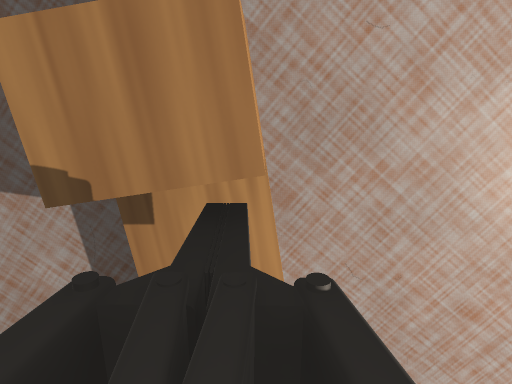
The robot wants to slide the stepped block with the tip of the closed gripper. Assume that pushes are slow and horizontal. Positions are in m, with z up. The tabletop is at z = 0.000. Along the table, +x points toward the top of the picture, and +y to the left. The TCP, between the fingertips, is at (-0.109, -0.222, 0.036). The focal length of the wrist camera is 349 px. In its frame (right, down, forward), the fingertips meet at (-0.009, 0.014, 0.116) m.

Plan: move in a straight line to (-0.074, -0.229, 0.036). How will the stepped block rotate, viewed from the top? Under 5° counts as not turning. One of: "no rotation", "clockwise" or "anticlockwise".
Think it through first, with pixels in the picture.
The push goes from (227, 233) to (246, 125).
In the picture, it goes mostly up.
The center of mass is at (180, 156). Projected to the push's height, it's at (170, 166).
The push's line passes right of the center of mass.
Pushing up, right of the center of mass, turns it counterclockwise.
Answer: anticlockwise
